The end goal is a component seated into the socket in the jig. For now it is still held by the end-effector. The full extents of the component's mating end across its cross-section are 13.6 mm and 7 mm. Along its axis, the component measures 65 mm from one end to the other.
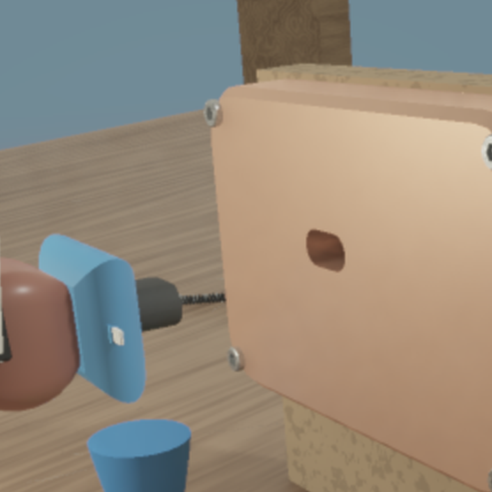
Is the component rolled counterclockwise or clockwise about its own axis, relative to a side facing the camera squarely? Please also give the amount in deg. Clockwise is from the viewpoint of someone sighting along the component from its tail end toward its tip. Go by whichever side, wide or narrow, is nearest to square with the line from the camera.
clockwise, 14 degrees
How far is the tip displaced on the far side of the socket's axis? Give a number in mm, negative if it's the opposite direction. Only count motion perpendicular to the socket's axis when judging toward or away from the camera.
-17.8
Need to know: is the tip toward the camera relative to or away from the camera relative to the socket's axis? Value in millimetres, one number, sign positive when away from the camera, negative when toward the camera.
-17.8
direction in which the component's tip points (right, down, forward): [0.90, -0.22, 0.37]
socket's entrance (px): x=325, y=250
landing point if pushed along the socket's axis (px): x=378, y=253
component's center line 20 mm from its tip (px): x=50, y=322
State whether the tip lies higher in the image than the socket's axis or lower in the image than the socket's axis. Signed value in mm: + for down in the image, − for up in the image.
+2.6
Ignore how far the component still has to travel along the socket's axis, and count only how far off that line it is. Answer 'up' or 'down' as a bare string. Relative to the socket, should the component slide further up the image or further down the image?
up
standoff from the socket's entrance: 41.9 mm
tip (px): x=167, y=299
